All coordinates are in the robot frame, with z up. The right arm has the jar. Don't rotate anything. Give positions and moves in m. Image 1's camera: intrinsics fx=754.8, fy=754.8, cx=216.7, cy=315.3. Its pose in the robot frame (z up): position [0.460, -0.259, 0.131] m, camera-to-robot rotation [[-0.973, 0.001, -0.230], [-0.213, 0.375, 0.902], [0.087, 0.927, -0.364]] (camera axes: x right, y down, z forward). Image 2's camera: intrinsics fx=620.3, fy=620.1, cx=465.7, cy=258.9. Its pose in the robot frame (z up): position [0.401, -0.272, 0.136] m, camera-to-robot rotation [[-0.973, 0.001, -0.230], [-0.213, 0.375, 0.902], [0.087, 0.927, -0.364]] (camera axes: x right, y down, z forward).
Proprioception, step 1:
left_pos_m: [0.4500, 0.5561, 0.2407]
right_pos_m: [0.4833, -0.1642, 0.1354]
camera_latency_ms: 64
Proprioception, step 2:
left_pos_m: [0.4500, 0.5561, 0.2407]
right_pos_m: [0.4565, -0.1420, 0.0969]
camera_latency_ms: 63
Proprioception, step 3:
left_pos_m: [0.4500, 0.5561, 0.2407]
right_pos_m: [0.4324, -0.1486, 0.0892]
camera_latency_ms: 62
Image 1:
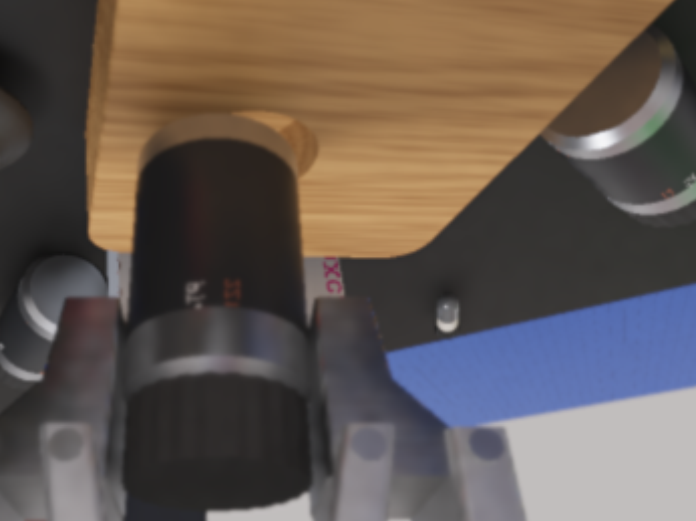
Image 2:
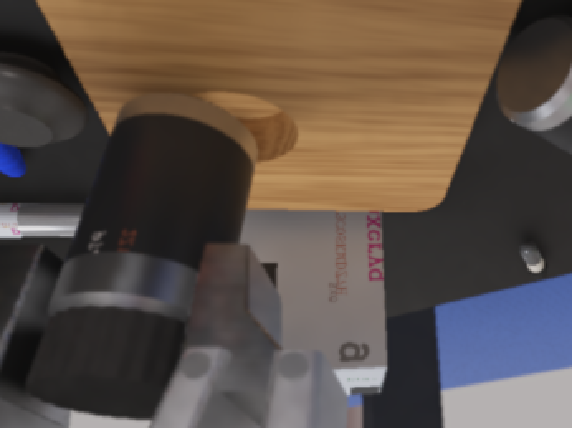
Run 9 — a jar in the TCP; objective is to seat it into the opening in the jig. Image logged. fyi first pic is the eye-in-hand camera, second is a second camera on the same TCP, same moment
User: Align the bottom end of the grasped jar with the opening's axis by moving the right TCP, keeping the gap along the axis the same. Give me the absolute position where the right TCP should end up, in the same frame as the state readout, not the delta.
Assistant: [0.4250, -0.1404, 0.0892]

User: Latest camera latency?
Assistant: 62 ms

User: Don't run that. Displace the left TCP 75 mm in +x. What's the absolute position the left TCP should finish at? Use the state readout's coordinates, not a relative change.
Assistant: [0.5250, 0.5561, 0.2407]
